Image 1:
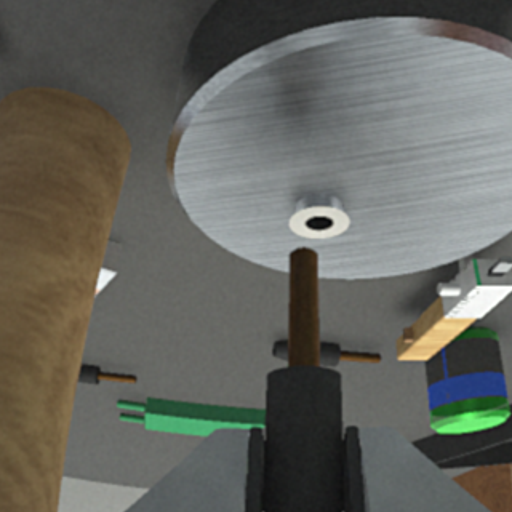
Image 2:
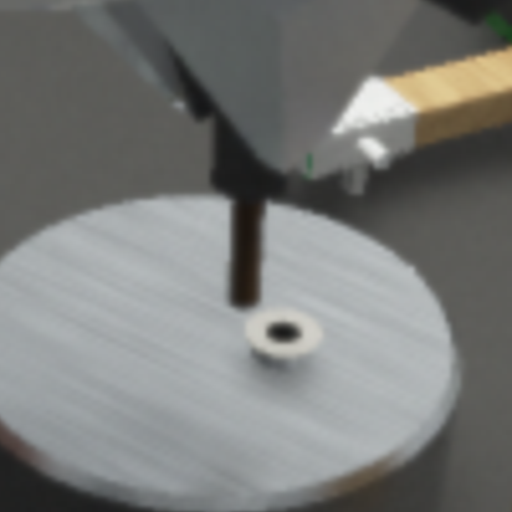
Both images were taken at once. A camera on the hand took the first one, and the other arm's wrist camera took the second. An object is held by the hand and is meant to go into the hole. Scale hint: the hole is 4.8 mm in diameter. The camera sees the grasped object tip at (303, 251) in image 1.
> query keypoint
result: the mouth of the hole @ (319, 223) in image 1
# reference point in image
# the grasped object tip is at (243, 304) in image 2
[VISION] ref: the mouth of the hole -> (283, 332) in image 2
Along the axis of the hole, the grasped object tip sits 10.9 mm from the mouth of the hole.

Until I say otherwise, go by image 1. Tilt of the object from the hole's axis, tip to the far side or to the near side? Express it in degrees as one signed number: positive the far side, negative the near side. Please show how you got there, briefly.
Tip at (303, 251)
30 mm back along its center line: (303, 472)
If it were straight, that would be at (304, 472)
The difference has a component of 0.5 px to the near side
At about 0.98 px/mm, that's 0.5 / 0.98 = 0.5 mm
Its back end leans asin(0.5 / 30) = 1° that way, so its tip points to the far side
=> 1
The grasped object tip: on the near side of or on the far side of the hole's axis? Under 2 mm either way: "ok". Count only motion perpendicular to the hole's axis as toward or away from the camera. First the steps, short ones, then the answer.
Image 1: tip at (303, 251), hole at (319, 223)
Image 2: tip at (243, 304), hole at (283, 332)
Let g be the gap along the axis, d the offset away from image 1's camera, and s the offset to the right in image 1
s ≈ -2.4 mm
In image 1 it looks 3.9 mm out along the axis: 0.85 g + 0.53 d + 0.01 s = 3.9
In image 2 it looks -5.1 mm across the axis (right is positive): 0.67 d - 0.74 s = -5.1
Solving: g = 11.0 mm, d = -10.3 mm
=> near side
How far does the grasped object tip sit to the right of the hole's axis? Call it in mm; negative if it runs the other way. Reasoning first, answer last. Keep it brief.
Tip at (303, 251), hole at (319, 223)
Gap along the axis ≈ 10.9 mm
Pushed straight in, it lands at (302, 187)
Its miss has a component of 15.8 px left
Scale that way ≈ 6.45 px/mm
Offset = 15.8 / 6.45 = 2.4 mm
=> -2.4
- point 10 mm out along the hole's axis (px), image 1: (321, 278)
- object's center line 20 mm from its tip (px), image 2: (250, 167)
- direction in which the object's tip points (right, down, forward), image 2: [-0.04, 0.71, 0.70]
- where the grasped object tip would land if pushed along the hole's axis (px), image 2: (239, 373)
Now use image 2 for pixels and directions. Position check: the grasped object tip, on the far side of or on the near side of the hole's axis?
near side
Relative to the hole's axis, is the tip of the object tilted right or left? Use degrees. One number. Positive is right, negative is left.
1
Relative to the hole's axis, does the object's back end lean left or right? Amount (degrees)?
left, 1°
